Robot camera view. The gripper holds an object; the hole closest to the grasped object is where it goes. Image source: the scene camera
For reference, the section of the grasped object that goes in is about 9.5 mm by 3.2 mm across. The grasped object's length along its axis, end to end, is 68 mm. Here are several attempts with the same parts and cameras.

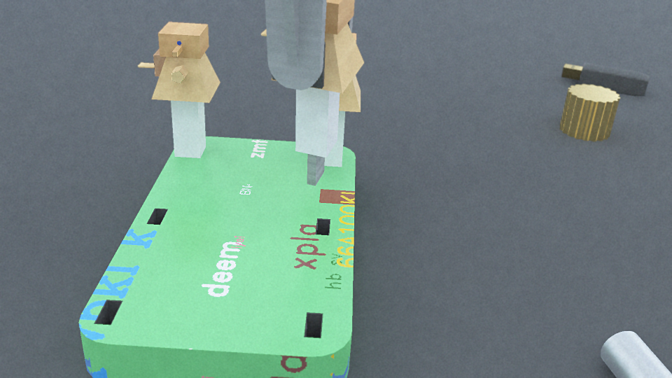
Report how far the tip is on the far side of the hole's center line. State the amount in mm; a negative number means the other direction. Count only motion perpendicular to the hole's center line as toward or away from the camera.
2.6
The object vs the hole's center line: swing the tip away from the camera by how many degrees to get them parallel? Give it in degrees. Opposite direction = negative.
-6.4
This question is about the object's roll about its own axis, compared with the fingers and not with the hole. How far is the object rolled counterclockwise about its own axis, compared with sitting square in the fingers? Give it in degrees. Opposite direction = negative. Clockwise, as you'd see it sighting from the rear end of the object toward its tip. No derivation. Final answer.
0.0
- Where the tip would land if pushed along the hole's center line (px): [313, 222]

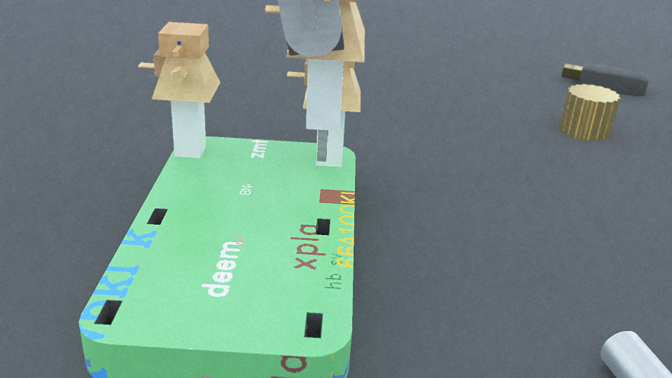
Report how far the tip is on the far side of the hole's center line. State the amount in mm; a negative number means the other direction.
2.1
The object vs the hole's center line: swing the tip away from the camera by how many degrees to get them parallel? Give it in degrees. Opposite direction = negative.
-7.8
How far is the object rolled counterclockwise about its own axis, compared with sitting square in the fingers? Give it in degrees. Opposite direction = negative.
0.0
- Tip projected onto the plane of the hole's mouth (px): [319, 223]

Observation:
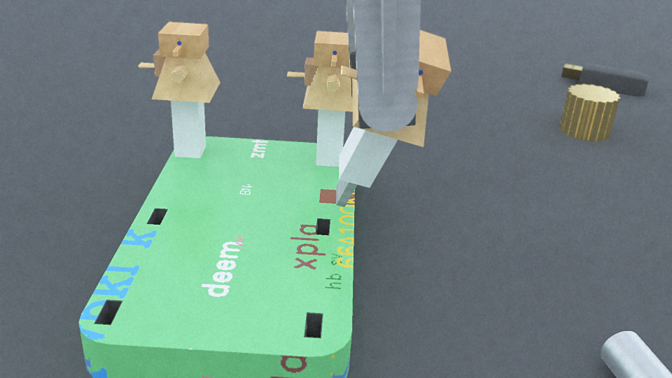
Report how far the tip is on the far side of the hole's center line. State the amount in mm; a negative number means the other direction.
-0.5
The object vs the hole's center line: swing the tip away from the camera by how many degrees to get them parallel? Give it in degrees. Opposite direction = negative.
-16.7
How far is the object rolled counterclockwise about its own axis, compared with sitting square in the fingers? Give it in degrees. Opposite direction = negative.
3.9
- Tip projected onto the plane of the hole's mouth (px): [338, 228]

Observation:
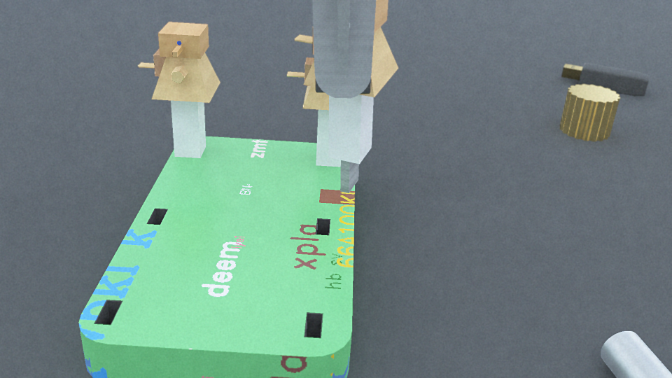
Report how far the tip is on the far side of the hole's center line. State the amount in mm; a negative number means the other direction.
-0.6
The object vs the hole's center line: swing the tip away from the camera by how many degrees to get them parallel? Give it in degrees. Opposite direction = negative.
-4.7
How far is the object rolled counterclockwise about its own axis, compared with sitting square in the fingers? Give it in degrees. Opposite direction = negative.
-20.1
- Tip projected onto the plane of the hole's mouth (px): [346, 229]

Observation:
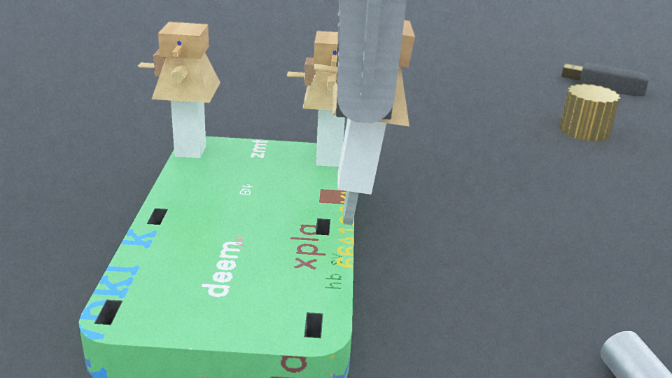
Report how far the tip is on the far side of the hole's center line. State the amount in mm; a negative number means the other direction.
-11.2
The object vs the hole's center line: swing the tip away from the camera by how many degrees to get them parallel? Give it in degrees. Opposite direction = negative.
-0.1
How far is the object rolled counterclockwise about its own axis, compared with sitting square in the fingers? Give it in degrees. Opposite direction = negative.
0.0
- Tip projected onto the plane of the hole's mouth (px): [345, 244]

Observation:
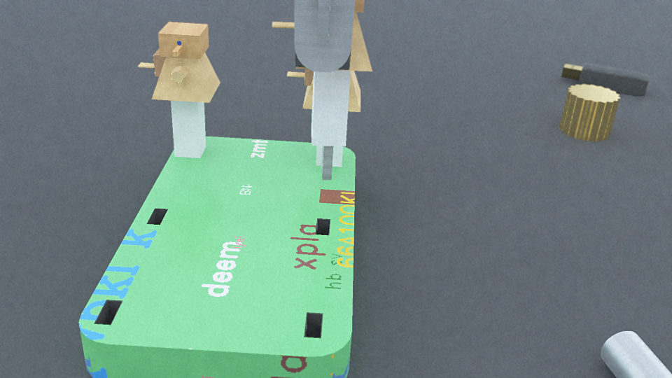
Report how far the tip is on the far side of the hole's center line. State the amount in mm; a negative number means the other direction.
-2.0
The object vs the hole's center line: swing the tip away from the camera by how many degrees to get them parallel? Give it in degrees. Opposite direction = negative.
0.0
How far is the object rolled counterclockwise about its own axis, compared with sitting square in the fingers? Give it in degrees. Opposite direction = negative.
5.0
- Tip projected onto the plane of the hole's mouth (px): [323, 229]

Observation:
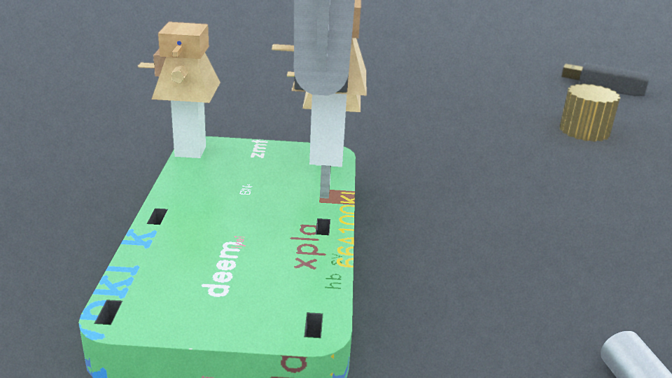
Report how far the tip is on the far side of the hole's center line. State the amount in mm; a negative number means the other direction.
0.0
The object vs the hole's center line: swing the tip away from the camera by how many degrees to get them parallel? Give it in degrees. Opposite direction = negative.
0.0
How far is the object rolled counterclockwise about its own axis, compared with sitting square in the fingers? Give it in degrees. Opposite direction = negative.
0.0
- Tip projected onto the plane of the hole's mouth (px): [323, 226]

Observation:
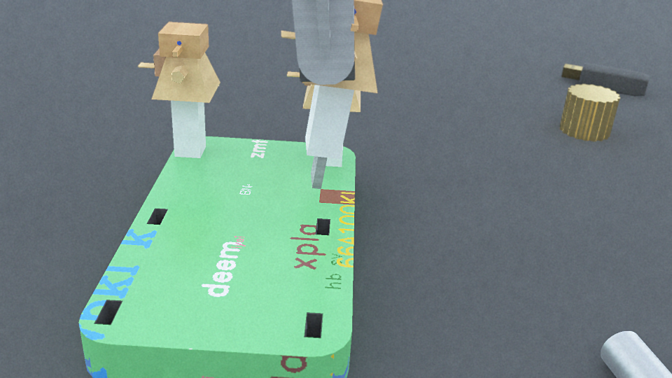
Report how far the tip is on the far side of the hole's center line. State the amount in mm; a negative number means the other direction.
-1.7
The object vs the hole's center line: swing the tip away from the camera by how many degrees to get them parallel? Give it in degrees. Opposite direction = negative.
-4.1
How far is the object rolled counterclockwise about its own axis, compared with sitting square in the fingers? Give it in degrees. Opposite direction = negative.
7.8
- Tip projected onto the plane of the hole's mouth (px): [313, 228]
